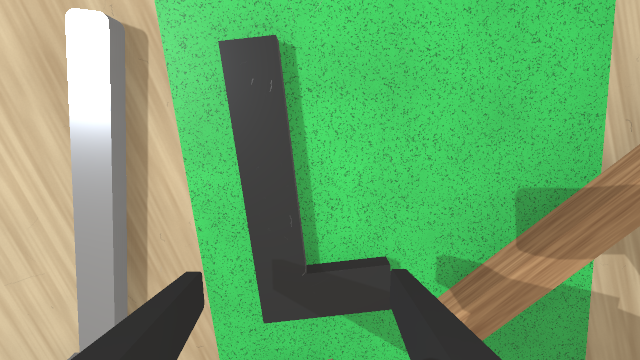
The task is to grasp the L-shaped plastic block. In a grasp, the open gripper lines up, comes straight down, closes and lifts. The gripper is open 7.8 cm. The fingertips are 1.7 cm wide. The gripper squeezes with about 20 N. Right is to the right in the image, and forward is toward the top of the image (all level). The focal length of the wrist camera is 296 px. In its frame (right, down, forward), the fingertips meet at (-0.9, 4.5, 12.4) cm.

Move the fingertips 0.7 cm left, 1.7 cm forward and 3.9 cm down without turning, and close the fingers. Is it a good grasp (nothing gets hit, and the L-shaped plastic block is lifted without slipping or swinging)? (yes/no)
yes

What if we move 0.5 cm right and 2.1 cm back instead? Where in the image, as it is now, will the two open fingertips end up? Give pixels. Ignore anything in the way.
(217, 333) and (398, 330)

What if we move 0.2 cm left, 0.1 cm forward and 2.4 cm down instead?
(216, 260) and (374, 258)

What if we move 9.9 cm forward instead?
(182, 31) and (402, 32)

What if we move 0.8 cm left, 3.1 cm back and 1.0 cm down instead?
(199, 337) and (365, 334)
